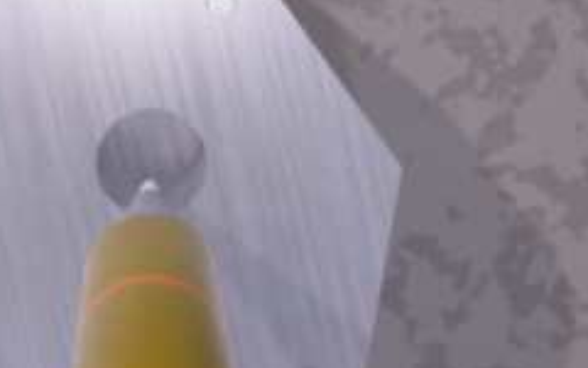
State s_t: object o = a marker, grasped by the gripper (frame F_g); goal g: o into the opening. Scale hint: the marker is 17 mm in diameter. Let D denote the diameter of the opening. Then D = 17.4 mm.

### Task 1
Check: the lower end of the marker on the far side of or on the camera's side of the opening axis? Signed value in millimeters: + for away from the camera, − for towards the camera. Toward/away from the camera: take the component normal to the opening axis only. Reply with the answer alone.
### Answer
+2.5

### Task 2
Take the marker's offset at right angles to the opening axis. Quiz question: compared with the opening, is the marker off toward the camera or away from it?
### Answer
Away from it

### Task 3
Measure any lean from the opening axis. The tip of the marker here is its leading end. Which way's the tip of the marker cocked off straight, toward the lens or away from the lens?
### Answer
Toward

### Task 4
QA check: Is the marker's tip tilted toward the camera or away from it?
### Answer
The tip is tilted 2.7° toward the camera.

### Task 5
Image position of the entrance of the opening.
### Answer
x=151, y=163

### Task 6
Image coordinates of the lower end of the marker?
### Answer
x=149, y=185

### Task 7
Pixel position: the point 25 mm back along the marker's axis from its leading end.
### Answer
x=150, y=246

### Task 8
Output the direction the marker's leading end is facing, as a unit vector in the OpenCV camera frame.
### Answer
[-0.02, -0.13, 0.99]

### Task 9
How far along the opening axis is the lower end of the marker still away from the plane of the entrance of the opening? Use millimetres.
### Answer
3.7 mm

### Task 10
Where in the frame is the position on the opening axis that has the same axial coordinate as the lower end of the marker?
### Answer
x=151, y=169

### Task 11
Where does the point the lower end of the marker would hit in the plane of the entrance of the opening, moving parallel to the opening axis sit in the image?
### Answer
x=149, y=178
